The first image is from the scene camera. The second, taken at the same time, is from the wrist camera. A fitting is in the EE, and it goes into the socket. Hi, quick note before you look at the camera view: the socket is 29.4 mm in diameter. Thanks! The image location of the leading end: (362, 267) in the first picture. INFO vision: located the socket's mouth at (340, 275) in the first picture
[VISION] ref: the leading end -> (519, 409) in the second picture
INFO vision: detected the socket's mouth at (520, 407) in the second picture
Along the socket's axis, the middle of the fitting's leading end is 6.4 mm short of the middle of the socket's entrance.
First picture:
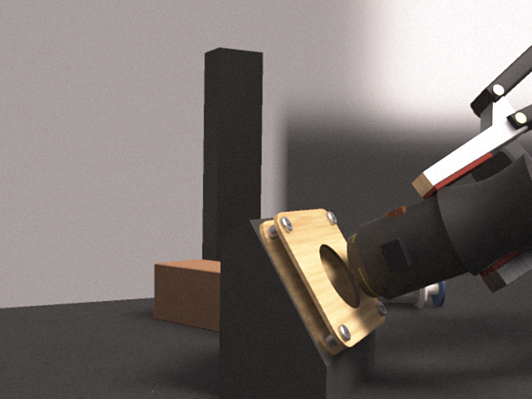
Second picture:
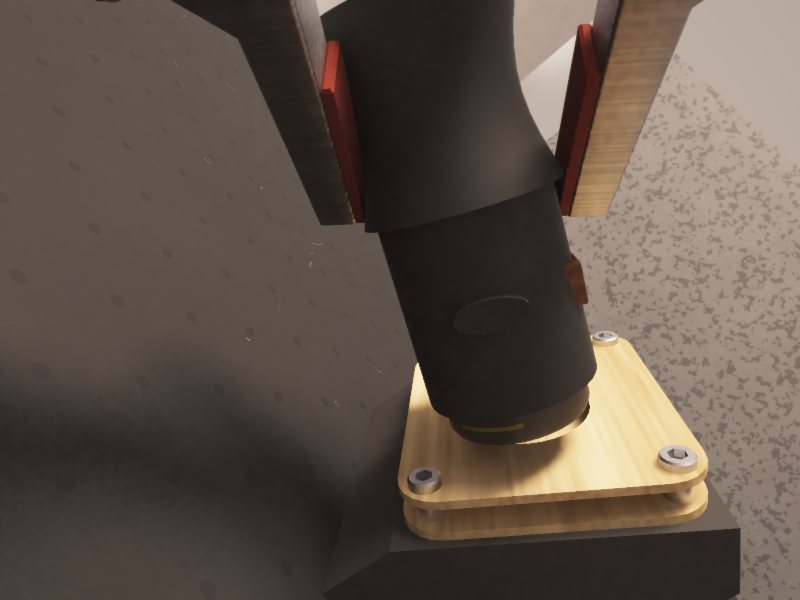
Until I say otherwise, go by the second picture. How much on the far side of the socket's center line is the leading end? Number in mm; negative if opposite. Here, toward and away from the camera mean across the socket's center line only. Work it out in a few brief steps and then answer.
The second picture: leading end at (519, 409), socket at (520, 407)
The first picture: leading end at (362, 267), socket at (340, 275)
Let g be the gap along the axis, d the offset away from the second picture's camera, and s the offset to the right in the second picture
s ≈ -0.3 mm
In the second picture it looks -0.4 mm out along the axis: 0.87 g + 0.48 d = -0.4
In the first picture it looks 9.9 mm out along the axis: 0.95 g - 0.31 d + 0.02 s = 9.9
Solving: g = 6.4 mm, d = -12.4 mm
Answer: -12.4
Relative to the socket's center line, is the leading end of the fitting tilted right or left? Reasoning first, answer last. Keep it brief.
Leading end at (519, 409)
50 mm back along its center line: (451, 162)
If it were straight, that would be at (490, 154)
The difference has a component of 39.5 px left
At about 5.71 px/mm, that's 39.5 / 5.71 = 6.9 mm
Its back end leans asin(6.9 / 50) = 8° that way, so its leading end points right
Answer: Right
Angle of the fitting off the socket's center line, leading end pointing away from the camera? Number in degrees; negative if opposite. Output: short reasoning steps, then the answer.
If it were straight, the fitting would be seen about 61° from end-on
It's seen about 64° from end-on
Its back end leans 64 - 61 = 3° away from the camera, so its leading end points toward the camera
Answer: -3
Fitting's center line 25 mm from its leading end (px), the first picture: (416, 246)
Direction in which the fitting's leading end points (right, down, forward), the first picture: [-0.83, 0.37, 0.42]
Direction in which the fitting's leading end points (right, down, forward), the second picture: [0.29, 0.93, 0.22]
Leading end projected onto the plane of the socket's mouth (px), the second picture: (522, 437)
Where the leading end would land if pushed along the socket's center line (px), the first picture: (349, 274)
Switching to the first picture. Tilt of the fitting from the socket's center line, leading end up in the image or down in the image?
Up
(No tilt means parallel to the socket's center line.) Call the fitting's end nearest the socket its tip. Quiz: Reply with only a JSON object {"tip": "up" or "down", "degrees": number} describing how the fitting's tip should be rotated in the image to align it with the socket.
{"tip": "down", "degrees": 8}
